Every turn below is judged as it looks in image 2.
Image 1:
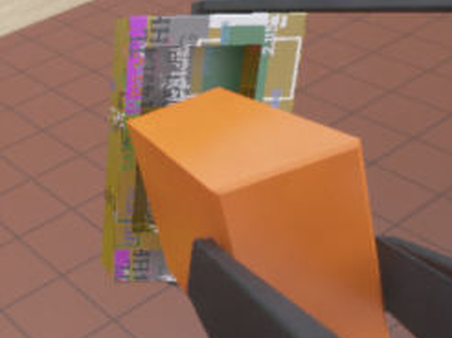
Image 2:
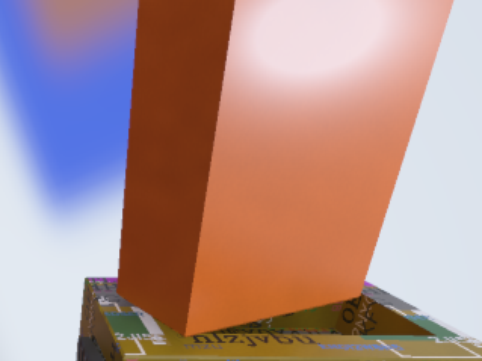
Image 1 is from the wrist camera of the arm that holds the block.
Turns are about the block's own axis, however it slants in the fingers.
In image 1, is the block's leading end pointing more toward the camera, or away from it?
away
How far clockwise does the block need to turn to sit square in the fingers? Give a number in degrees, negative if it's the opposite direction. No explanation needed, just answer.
+20
